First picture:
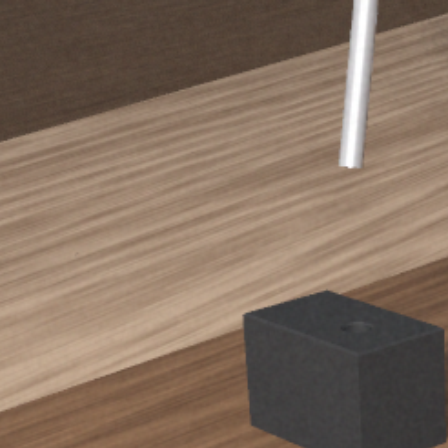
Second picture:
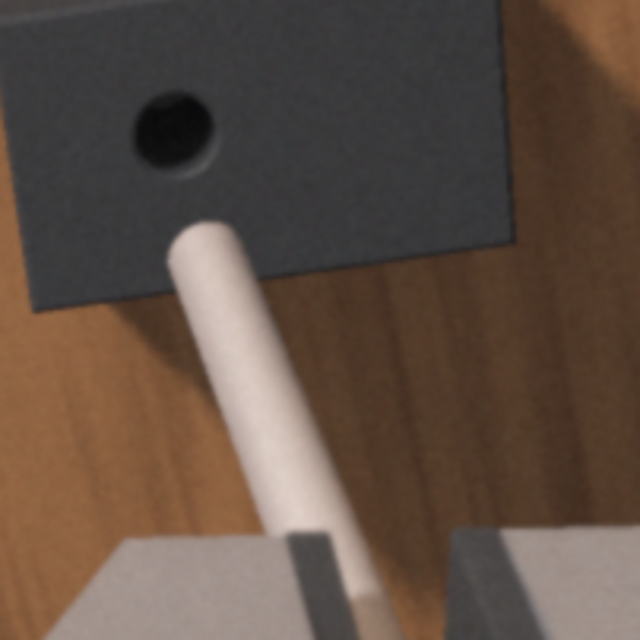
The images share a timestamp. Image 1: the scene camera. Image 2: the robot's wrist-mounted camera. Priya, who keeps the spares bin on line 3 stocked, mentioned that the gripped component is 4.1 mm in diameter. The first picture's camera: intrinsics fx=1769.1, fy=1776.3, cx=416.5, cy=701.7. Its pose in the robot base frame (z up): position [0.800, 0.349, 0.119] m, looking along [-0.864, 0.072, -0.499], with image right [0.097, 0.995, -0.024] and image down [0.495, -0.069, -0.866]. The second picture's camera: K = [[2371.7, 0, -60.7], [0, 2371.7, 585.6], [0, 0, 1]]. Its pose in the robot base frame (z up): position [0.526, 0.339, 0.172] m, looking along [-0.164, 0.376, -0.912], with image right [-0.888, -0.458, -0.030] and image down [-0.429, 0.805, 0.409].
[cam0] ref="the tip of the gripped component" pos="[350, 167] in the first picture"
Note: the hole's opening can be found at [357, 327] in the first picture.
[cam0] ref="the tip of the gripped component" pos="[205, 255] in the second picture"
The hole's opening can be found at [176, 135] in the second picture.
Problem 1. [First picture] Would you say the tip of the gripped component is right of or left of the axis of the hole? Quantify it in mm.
0.0 mm

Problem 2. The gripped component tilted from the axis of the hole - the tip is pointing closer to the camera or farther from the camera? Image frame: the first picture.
closer

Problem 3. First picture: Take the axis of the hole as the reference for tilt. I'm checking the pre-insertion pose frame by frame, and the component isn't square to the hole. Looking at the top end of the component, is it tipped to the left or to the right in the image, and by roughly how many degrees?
To the right, about 8°

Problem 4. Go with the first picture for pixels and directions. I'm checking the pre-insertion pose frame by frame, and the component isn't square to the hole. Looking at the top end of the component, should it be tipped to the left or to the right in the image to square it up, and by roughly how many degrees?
To the left, about 8°
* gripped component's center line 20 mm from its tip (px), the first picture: [362, 39]
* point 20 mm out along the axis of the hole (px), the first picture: [352, 211]
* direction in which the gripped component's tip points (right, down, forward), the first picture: [-0.11, 0.96, 0.26]
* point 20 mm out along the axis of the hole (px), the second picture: [197, 219]
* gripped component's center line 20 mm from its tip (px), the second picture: [290, 472]
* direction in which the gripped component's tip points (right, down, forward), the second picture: [-0.11, -0.62, 0.78]
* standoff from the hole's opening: 27.3 mm
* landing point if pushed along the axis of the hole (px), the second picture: [174, 135]
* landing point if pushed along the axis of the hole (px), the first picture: [357, 327]

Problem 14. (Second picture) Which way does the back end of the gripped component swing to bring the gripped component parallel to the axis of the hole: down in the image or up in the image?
up

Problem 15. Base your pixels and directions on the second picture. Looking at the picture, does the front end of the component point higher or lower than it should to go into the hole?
higher
